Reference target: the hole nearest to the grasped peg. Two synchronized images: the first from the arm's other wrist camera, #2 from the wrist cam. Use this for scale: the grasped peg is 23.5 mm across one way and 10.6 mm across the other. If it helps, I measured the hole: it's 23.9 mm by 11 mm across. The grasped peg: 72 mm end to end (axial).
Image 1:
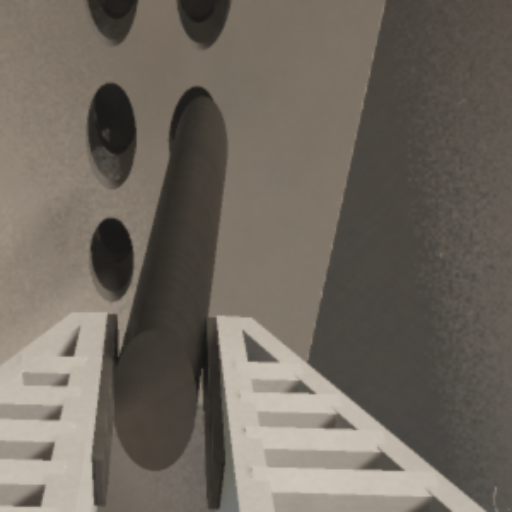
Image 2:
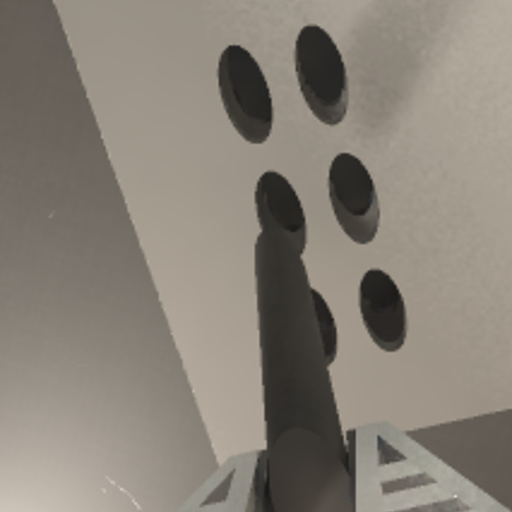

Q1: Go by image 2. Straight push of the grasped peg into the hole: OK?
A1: Not yet. Tilt the grasped peg's tail end 5° left and 2° to the far side, pivoting on its tip. Move the grasped peg 1.6 mm left and 5.5 mm to the near side. Then push it straight in.
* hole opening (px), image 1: (193, 142)
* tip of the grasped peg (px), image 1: (199, 158)
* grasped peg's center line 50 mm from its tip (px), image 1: (172, 305)
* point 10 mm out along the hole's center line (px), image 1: (194, 161)
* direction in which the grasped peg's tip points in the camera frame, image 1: [0.12, -0.67, 0.73]
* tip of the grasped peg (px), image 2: (282, 276)
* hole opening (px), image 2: (281, 216)
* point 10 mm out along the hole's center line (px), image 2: (279, 232)
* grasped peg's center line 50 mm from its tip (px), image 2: (301, 406)
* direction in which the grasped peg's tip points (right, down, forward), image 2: [-0.10, -0.27, 0.96]
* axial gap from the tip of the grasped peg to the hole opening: 20.9 mm
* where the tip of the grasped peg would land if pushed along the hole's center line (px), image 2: (285, 238)
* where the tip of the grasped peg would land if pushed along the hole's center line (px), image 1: (197, 115)
